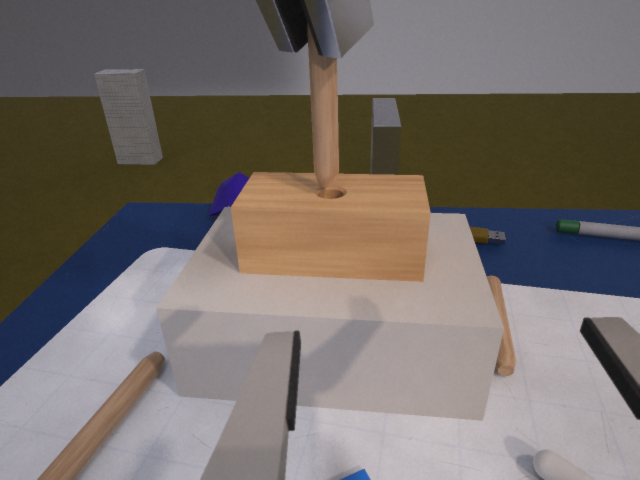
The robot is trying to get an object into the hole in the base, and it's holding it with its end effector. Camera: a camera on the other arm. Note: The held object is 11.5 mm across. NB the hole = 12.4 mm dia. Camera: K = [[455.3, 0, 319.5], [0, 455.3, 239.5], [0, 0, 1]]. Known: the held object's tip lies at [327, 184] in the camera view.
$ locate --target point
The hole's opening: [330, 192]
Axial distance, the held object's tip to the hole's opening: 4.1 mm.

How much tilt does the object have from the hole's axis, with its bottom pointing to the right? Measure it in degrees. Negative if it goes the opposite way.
1
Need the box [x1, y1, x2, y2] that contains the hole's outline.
[317, 186, 343, 197]
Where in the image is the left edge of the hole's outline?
[317, 192]
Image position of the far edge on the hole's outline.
[330, 186]
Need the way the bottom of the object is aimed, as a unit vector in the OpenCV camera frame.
[0.04, 0.88, 0.48]
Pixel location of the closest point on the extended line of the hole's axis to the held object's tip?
[330, 183]
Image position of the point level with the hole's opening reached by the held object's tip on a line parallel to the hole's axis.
[327, 192]
